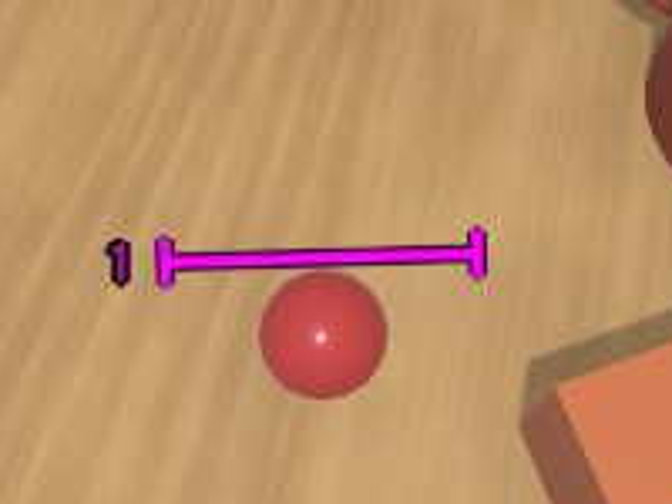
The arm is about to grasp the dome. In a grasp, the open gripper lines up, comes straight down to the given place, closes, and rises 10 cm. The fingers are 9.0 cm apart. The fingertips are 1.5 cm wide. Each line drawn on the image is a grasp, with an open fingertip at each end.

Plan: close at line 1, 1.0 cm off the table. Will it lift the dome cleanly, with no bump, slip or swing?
No.
